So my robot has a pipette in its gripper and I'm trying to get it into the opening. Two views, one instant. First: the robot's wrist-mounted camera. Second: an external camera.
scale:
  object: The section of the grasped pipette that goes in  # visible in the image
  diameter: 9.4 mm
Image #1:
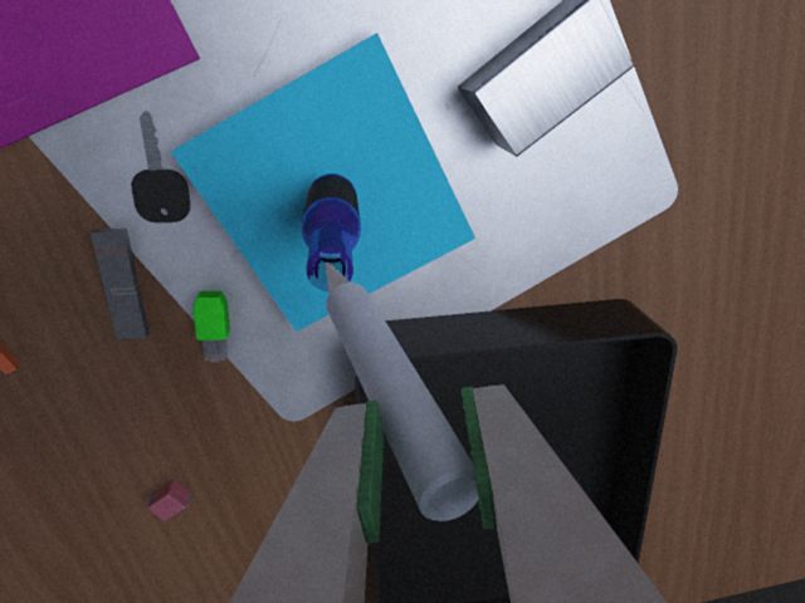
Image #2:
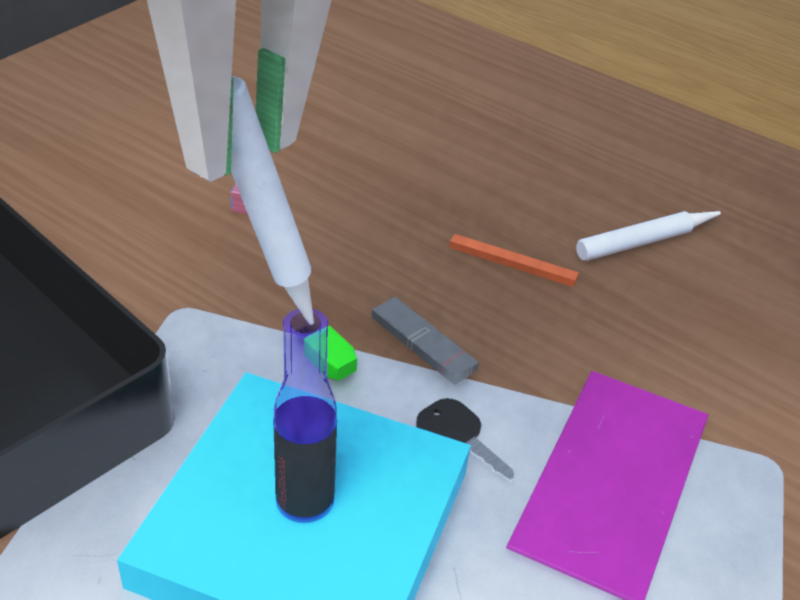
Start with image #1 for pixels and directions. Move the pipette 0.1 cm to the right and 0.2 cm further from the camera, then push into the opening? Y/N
No. Swing the pipette's rear end 14 degrees to the left and 5 degrees nearer to the camera, pivoting on its leading end. Then make that move, and slide it straight in.
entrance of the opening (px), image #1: (329, 270)
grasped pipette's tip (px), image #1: (327, 265)
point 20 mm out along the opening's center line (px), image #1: (328, 294)
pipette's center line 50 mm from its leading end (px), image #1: (373, 349)
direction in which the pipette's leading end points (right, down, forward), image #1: [-0.34, -0.48, 0.81]
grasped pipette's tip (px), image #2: (311, 322)
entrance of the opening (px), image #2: (305, 322)
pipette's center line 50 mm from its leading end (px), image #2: (271, 217)
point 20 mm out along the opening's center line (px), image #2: (305, 279)
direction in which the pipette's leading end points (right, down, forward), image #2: [0.19, 0.67, 0.72]
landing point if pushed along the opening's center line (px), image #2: (311, 325)
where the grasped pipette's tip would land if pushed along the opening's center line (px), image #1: (327, 263)
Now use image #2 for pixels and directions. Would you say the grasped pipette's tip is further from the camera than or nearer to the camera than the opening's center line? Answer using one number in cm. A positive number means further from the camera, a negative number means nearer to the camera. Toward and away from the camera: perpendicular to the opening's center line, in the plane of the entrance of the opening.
-0.2
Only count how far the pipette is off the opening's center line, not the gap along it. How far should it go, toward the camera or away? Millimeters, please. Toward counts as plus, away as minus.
-2 mm
